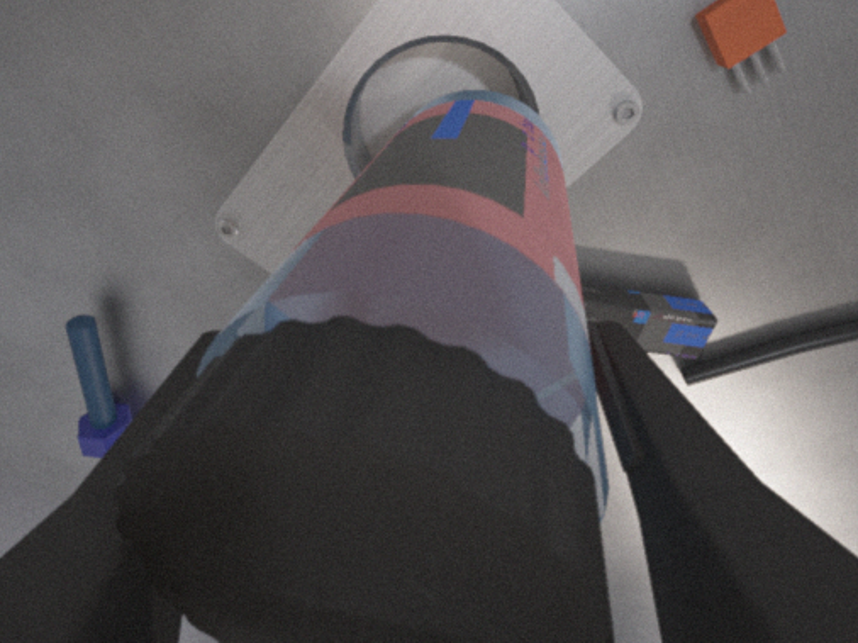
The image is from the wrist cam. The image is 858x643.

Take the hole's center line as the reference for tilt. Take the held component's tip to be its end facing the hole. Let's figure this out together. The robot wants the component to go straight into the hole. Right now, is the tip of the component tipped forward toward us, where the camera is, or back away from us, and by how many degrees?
Back away from us, 2.4 degrees.

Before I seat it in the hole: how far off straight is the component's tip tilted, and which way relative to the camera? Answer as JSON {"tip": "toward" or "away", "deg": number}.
{"tip": "away", "deg": 2.4}

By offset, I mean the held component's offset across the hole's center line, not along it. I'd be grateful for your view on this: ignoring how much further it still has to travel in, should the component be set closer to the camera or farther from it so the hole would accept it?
closer

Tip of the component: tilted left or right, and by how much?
Right by 10.6°

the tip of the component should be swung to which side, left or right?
left

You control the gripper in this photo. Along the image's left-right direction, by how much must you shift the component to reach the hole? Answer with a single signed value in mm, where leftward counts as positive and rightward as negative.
+8 mm
